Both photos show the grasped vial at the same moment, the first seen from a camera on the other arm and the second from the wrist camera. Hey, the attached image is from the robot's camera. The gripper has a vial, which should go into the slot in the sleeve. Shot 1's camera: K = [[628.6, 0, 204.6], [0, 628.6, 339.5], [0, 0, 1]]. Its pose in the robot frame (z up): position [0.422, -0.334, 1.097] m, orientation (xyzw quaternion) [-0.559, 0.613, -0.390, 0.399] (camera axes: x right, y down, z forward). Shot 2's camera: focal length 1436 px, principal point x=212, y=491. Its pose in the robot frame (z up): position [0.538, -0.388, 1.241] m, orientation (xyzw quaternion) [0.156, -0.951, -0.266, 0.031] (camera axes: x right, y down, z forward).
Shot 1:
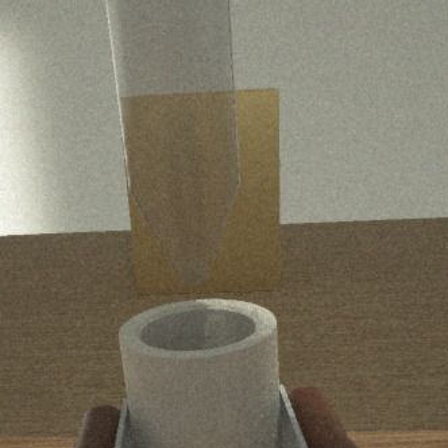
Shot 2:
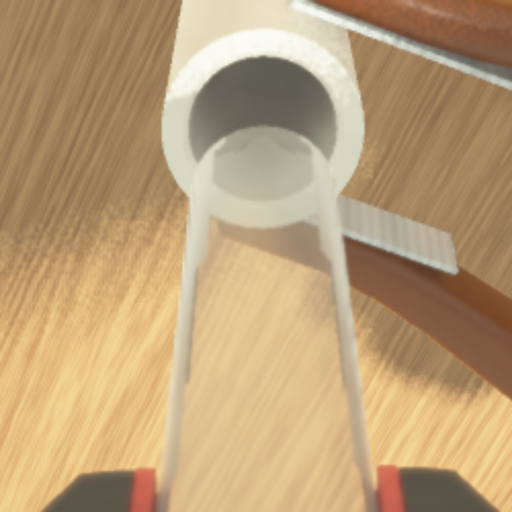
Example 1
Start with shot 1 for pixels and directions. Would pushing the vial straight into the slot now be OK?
Yes. It's lined up and straight, so slide it straight in.
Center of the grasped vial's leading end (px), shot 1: x=193, y=280
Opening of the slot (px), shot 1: x=197, y=325
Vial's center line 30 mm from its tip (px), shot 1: x=174, y=77
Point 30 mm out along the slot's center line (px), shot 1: x=180, y=134
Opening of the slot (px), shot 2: x=262, y=132
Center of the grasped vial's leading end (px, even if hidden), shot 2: x=262, y=152
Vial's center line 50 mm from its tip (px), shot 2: x=264, y=333
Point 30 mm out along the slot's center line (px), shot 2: x=263, y=221
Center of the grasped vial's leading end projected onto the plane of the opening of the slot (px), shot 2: x=262, y=132
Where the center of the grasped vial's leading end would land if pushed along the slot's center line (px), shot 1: x=197, y=325

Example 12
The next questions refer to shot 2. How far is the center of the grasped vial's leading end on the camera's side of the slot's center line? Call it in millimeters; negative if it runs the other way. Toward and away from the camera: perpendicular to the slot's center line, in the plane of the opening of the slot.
0
